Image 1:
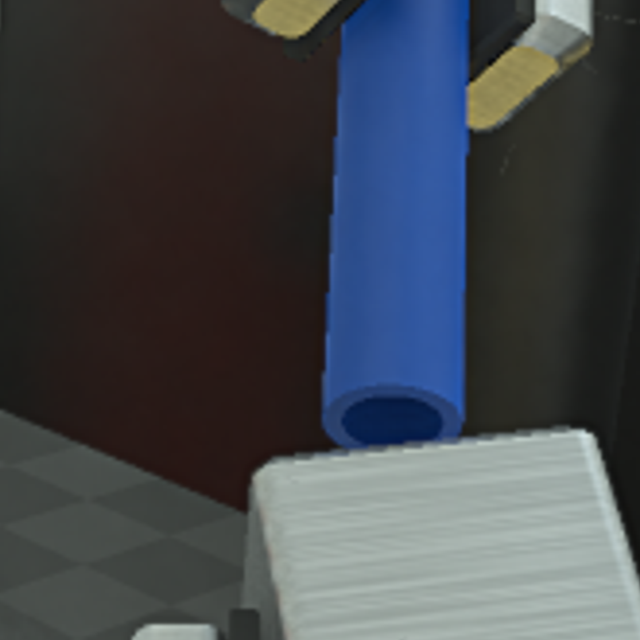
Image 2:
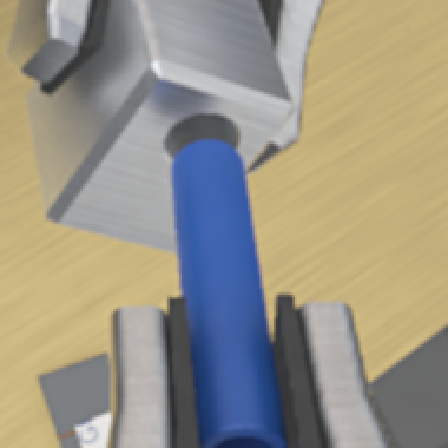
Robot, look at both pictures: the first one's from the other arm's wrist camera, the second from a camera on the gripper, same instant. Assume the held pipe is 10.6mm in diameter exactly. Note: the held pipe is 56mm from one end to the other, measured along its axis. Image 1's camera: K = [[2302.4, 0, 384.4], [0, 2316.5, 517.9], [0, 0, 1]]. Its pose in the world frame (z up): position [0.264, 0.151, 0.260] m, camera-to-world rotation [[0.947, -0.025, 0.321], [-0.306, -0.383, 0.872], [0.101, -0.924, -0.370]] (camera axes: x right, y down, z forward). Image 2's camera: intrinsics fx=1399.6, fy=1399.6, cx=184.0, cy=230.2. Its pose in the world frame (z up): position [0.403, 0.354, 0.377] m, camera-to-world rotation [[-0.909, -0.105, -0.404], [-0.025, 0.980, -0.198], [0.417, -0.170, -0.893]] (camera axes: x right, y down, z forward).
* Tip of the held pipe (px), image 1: (392, 422)
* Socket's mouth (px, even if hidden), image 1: (392, 514)
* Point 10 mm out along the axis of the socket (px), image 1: (366, 407)
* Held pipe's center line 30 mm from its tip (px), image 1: (402, 110)
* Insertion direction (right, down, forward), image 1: [0.20, 0.81, -0.55]
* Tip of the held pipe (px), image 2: (207, 171)
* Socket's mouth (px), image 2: (201, 141)
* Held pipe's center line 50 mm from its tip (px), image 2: (237, 422)
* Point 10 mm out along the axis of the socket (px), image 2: (215, 191)
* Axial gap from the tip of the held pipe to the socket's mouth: 8 mm
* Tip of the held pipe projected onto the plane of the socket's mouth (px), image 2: (197, 134)
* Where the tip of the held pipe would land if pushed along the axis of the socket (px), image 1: (412, 503)

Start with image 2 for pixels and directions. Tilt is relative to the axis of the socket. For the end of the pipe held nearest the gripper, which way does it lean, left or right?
left

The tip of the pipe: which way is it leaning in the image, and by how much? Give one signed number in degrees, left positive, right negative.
-5°

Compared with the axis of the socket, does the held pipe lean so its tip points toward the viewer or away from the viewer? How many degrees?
Away, 13°

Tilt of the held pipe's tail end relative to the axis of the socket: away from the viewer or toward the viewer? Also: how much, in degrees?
Toward, 13°

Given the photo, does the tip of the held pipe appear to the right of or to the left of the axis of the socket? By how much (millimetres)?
0 mm

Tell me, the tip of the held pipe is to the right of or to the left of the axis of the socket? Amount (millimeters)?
0 mm

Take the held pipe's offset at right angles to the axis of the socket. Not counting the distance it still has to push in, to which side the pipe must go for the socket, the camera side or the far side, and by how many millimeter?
To the far side, 2 mm.

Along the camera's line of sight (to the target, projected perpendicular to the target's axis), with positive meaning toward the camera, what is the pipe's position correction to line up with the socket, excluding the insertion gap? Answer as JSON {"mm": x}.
{"mm": -2}

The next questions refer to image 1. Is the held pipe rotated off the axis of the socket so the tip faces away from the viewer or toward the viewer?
Away

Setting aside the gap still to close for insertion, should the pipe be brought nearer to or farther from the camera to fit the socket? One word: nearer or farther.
farther

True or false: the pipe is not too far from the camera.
True
